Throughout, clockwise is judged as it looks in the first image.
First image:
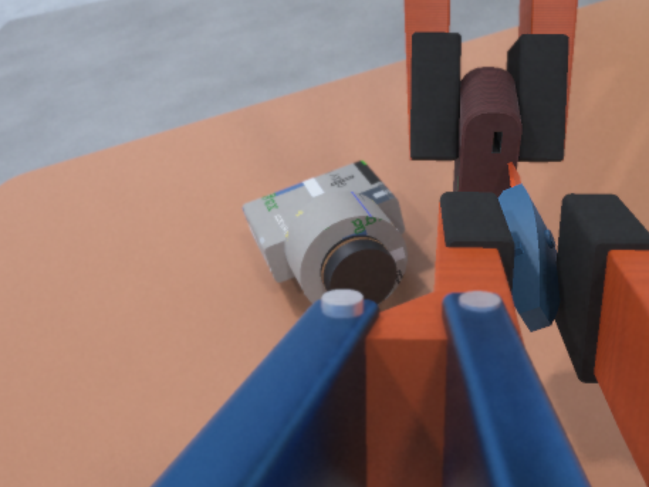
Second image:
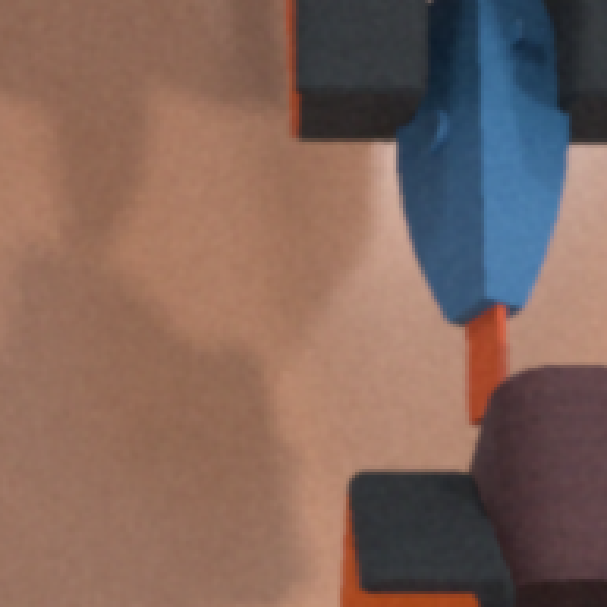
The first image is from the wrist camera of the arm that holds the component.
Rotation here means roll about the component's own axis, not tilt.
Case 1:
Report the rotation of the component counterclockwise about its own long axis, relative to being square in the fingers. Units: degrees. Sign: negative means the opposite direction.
29.2
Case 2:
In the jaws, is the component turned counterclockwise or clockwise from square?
counterclockwise
